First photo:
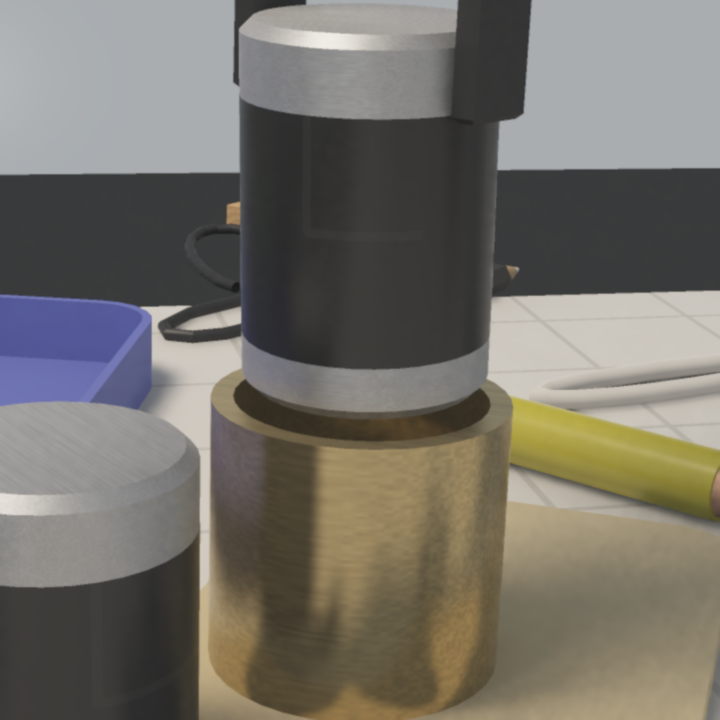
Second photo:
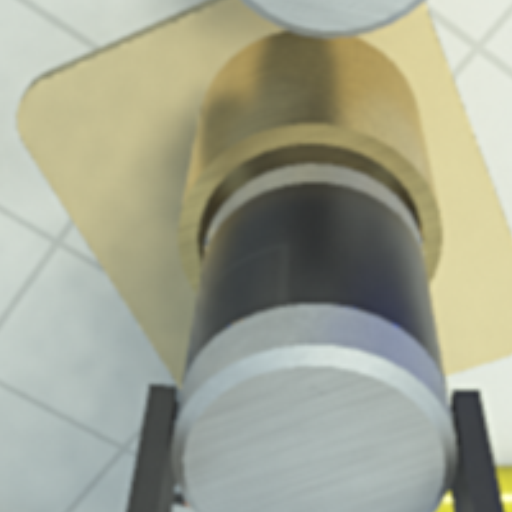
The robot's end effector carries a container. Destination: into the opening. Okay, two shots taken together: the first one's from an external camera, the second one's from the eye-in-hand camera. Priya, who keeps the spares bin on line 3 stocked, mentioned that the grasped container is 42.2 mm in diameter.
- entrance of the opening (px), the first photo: [362, 397]
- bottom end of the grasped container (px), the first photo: [364, 379]
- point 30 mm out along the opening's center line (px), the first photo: [368, 225]
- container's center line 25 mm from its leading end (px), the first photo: [367, 238]
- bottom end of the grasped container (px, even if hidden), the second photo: [312, 258]
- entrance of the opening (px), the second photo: [309, 244]
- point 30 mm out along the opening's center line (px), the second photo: [310, 336]
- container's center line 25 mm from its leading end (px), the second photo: [313, 330]
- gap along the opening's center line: 2.8 mm
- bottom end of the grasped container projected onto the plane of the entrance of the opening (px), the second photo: [312, 250]
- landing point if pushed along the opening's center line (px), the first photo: [364, 394]

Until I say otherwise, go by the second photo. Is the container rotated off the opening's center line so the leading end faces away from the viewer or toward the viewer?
away

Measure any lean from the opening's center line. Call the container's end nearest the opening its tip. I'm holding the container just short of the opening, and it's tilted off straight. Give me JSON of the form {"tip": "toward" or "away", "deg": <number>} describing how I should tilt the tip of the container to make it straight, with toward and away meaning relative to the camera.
{"tip": "toward", "deg": 2}

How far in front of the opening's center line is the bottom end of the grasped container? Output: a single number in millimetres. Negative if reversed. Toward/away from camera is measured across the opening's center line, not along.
-1.4

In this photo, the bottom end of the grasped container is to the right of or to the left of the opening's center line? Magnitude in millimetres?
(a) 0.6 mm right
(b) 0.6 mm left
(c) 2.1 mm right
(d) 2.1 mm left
a

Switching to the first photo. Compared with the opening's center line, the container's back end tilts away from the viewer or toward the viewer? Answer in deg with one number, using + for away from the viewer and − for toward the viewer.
-2

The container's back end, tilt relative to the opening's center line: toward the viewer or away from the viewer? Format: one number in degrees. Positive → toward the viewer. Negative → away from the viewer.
2

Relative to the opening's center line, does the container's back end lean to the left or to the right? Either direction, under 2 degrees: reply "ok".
ok
